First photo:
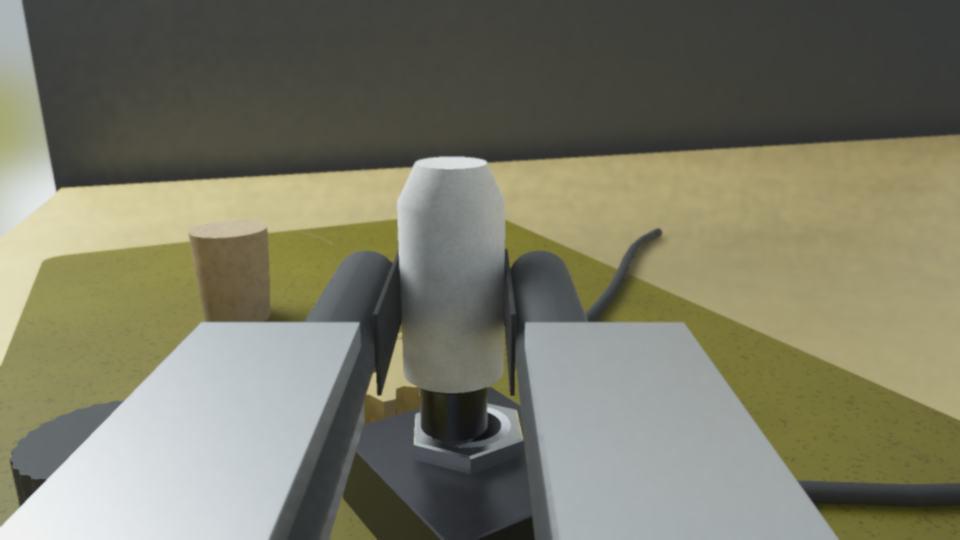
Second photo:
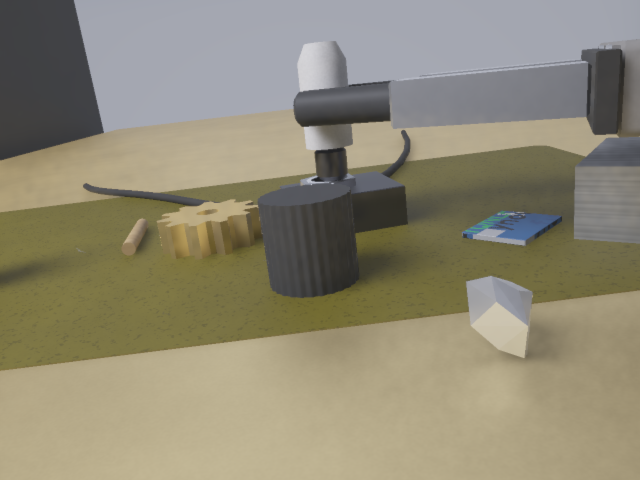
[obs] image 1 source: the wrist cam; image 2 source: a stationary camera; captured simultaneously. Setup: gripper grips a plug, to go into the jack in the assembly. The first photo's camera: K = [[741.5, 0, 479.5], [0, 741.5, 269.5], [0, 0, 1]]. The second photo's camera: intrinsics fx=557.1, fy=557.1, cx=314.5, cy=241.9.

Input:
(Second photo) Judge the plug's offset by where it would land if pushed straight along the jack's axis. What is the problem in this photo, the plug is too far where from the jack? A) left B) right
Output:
B

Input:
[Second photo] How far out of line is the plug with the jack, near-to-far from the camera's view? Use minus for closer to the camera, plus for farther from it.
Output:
-3.8 mm
